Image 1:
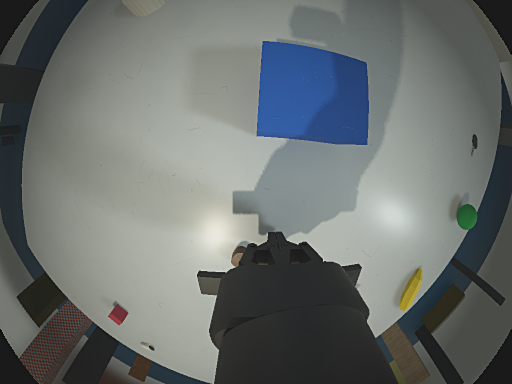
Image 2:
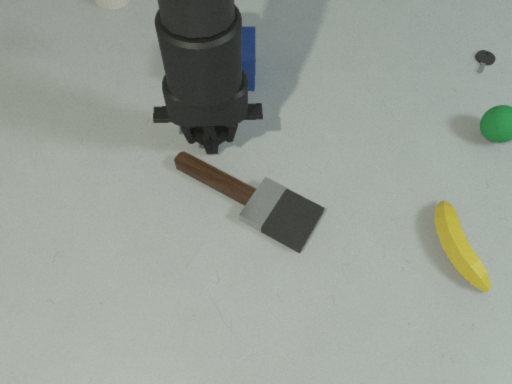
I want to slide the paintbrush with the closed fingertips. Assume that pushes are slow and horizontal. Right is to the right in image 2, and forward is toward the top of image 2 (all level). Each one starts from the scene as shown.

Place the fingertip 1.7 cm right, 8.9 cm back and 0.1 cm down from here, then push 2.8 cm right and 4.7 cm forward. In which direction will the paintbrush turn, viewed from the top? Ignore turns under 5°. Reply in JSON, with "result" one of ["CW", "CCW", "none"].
{"result": "CW"}

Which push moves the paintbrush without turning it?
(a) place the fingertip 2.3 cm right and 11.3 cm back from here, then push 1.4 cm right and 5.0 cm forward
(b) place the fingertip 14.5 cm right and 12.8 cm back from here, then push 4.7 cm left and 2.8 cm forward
(b)

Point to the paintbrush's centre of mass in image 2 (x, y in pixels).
(256, 200)

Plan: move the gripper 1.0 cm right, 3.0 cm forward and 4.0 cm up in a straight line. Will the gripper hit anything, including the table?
No

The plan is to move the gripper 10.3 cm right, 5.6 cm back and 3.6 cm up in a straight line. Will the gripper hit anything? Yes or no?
No

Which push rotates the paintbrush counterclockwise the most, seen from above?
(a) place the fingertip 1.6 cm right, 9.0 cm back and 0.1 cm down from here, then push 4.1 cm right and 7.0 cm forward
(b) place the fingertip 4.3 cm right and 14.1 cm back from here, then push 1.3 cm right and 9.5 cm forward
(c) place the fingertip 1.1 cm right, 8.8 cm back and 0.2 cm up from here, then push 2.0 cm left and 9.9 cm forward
(b)

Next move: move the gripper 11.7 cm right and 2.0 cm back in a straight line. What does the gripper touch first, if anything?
Nothing

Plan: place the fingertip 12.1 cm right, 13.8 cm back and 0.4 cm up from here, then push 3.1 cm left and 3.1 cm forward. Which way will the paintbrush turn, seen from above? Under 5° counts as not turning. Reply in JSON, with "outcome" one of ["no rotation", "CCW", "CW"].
{"outcome": "no rotation"}

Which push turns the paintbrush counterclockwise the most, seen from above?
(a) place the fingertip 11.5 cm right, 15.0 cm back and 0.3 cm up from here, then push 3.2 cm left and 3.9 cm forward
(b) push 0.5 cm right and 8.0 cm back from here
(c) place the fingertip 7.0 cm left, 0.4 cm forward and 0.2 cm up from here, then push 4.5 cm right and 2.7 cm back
(b)

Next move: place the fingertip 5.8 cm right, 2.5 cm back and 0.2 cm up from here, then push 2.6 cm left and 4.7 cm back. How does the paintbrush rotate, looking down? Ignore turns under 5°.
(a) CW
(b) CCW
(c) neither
b

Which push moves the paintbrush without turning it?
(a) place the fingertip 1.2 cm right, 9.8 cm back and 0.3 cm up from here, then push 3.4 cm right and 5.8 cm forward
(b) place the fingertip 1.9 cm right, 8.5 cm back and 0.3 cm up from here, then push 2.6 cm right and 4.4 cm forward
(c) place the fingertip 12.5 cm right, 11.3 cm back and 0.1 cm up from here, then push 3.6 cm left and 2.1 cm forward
(c)
